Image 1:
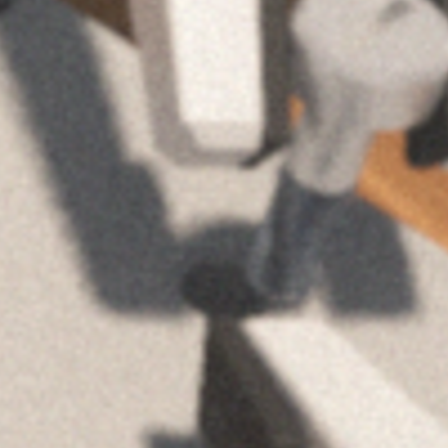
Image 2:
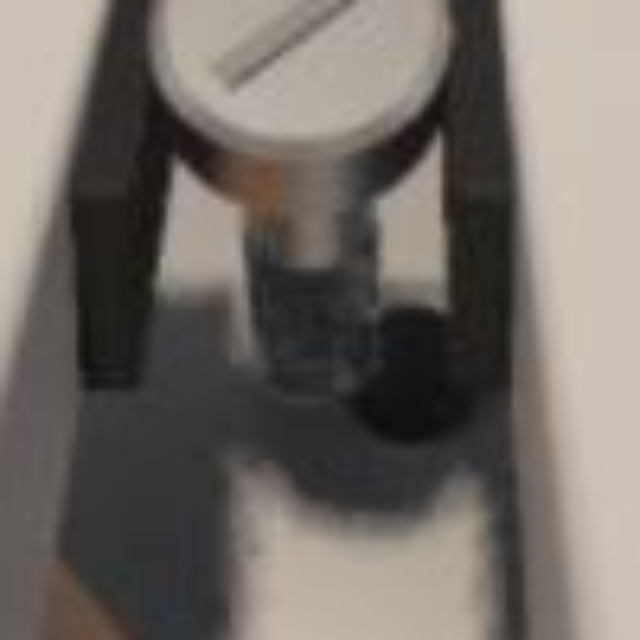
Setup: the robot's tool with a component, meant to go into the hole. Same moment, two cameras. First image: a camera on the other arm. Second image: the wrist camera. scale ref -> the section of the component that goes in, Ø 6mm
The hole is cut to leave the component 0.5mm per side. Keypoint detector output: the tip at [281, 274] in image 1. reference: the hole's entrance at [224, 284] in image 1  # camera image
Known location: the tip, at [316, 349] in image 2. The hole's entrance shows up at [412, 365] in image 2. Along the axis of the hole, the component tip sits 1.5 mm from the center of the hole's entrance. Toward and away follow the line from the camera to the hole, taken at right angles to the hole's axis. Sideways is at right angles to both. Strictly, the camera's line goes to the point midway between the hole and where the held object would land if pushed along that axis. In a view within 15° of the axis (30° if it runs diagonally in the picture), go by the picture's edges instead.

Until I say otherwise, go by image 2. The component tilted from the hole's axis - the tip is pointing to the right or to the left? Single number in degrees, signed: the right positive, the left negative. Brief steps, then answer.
Tip at [316, 349]
20 mm back along its center line: [305, 128]
If it were straight, that would be at [306, 144]
The difference has a component of 1.2 px to the left
At about 24.97 px/mm, that's 1.2 / 24.97 = 0.0 mm
Its rear end leans asin(0.0 / 20) = 0° that way
=> 0

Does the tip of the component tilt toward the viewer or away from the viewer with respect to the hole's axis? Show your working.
If it were straight, the component would be seen about 24° from end-on
It's seen about 26° from end-on
Its rear end leans 26 - 24 = 2° away from the viewer, so its tip points toward the viewer
=> toward

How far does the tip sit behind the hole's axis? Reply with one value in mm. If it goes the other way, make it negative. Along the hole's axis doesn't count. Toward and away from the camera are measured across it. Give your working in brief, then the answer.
Image 2: tip at [316, 349], hole at [412, 365]
Image 1: tip at [281, 274], hole at [224, 284]
Let g be the gap along the axis, d the offset away from image 2's camera, and s the offset to the right in image 2
s ≈ -4.5 mm
In image 2 it looks 0.6 mm out along the axis: 0.39 g + 0.92 d + 0.04 s = 0.6
In image 1 it looks 2.2 mm out along the axis: 0.68 g - 0.67 d - 0.3 s = 2.2
Solving: g = 1.5 mm, d = 0.2 mm
=> +0.2

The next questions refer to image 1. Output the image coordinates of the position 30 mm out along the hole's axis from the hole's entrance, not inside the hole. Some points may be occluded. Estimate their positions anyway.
[310, 8]

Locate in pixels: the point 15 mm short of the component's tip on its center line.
[328, 151]

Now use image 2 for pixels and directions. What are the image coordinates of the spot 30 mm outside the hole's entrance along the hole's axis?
[421, 39]

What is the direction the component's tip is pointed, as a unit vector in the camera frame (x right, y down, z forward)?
[0.00, 0.63, 0.78]

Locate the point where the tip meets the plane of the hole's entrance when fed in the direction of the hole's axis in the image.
[316, 362]

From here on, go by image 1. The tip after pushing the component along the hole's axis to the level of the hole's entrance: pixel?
[276, 286]
